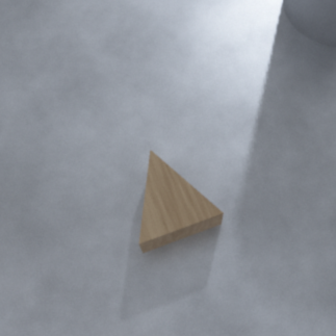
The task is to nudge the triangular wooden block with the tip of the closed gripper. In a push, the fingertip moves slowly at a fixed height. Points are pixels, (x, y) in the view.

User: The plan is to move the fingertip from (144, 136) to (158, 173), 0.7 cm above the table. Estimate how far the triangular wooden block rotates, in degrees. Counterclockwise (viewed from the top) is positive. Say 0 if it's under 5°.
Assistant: 0
